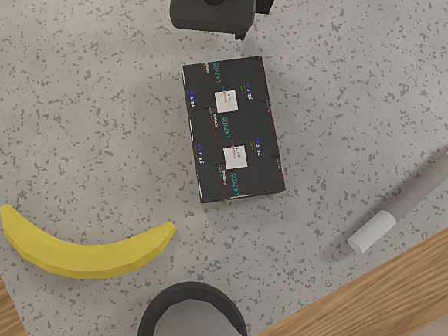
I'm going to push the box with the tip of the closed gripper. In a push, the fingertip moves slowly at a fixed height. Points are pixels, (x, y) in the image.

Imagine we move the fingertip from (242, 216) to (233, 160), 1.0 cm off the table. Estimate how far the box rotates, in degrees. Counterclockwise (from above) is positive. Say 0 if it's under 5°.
0
